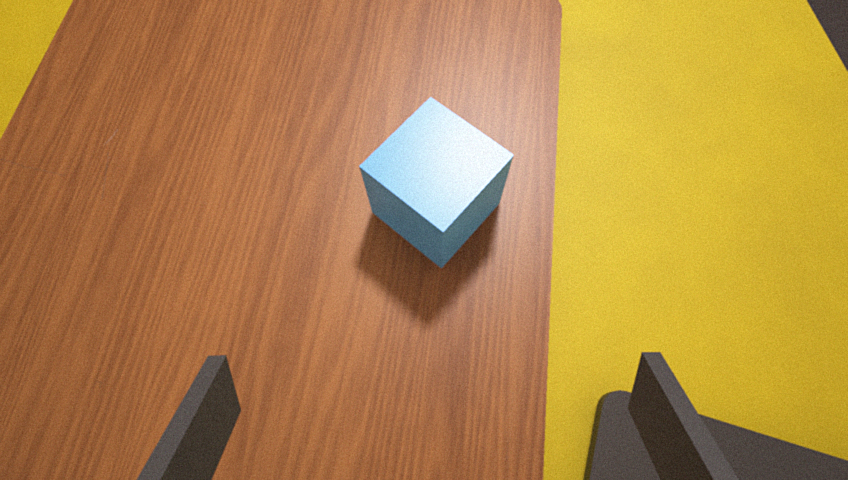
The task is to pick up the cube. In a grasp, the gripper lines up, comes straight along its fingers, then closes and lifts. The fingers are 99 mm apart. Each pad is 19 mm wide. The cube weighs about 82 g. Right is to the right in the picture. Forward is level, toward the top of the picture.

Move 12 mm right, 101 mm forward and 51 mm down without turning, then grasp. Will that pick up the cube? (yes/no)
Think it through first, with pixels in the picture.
Open fingertips: (342, 145) and (577, 142)
Their height above the table: 43 mm
Way in: clear.
The fingers overlap it by 14 mm from their tips.
Width at the pads: 63 mm
Once gripped, the pads press on it head-on.
Weight: about 82 g
Center of mass: (436, 186)
The pads can hold that.
Answer: yes

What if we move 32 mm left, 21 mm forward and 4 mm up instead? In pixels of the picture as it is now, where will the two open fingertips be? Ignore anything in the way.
(117, 297) and (502, 293)

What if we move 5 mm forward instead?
(237, 361) and (630, 358)

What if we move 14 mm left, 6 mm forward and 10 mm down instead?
(200, 361) and (563, 358)
